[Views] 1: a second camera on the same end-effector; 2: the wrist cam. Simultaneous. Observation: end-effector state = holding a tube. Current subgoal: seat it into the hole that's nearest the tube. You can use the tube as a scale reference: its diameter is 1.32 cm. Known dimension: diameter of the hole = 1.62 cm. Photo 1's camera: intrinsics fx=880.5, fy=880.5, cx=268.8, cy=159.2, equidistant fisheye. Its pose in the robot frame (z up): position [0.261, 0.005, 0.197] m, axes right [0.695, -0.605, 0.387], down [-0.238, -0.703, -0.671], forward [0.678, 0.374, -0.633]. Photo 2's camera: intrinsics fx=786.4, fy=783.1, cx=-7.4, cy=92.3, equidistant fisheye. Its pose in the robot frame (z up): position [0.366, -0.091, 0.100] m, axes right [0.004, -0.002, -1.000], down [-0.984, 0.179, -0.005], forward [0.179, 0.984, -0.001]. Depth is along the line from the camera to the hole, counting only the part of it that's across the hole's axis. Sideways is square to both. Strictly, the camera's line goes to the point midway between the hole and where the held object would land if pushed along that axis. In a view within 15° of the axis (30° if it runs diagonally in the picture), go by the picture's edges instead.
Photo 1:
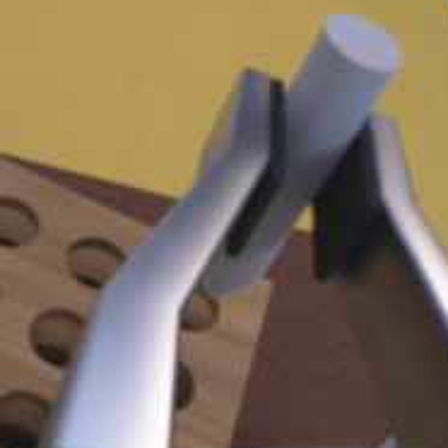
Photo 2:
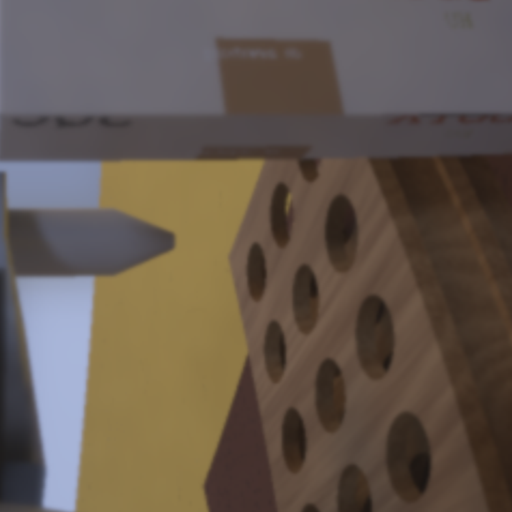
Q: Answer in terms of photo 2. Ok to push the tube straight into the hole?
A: Yes. It's lined up and straight, so guide it straight in.
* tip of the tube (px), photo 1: [211, 292]
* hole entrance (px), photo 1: [161, 381]
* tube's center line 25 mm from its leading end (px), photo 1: [259, 213]
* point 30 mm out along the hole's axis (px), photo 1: [206, 309]
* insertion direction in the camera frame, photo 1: [-0.39, 0.67, 0.63]
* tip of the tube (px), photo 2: [173, 240]
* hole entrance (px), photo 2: [340, 233]
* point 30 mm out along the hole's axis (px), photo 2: [200, 239]
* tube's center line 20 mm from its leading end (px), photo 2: [70, 242]
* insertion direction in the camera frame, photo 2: [1.00, 0.00, 0.00]
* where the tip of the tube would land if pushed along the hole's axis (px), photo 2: [338, 234]
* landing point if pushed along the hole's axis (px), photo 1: [159, 378]
